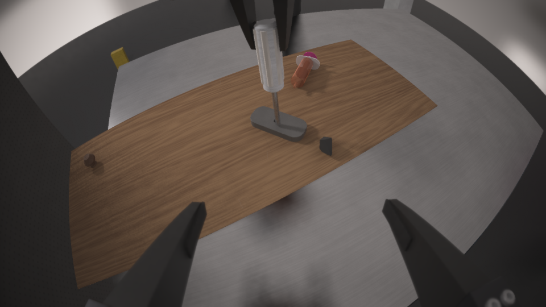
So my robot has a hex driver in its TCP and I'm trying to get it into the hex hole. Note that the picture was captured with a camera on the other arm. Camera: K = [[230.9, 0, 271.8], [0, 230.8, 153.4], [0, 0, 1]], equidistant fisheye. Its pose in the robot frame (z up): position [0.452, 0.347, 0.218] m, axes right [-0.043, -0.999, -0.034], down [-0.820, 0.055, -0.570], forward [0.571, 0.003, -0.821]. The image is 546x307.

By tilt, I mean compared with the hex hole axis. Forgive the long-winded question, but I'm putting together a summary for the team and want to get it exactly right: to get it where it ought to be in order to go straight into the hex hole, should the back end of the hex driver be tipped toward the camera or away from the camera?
Toward
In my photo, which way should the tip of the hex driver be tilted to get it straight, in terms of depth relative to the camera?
Away from the camera
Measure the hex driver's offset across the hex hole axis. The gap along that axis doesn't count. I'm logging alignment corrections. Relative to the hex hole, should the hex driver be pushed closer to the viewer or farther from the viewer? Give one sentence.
It should be pushed farther from the viewer.
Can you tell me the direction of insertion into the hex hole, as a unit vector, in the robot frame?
[0.00, 0.00, -1.00]
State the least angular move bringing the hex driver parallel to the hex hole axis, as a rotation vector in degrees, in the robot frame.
[4, -4, 0]
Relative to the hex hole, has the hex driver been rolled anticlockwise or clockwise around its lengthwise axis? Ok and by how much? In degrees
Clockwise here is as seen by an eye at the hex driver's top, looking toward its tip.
Hard to tell from this view: somewhere between 2° clockwise and 62° anticlockwise. A closer look or another angle would help.
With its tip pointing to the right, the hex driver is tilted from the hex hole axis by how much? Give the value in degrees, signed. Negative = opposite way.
4
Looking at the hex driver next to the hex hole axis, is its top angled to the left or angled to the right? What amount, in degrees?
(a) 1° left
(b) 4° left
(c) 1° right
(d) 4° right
b
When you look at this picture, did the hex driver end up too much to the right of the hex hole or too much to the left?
right
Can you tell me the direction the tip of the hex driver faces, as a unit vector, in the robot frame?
[-0.07, -0.06, -1.00]
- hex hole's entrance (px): (276, 120)
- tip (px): (278, 124)
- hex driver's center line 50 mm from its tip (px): (274, 90)
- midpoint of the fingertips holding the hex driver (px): (269, 49)
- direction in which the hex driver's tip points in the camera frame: [0.10, 0.62, 0.78]
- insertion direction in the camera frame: [0.03, 0.57, 0.82]
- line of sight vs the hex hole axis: 43°
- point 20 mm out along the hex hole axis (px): (275, 109)
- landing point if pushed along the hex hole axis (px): (278, 125)
